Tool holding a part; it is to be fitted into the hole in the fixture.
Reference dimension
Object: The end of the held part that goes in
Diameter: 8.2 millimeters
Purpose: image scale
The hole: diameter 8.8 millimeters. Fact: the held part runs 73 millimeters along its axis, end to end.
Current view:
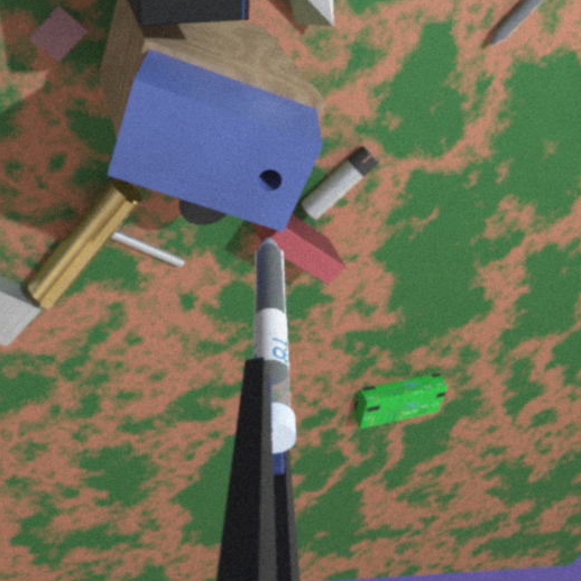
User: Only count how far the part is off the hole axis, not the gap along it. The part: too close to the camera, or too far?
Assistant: Too close

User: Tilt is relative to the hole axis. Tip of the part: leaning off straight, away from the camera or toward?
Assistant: Toward
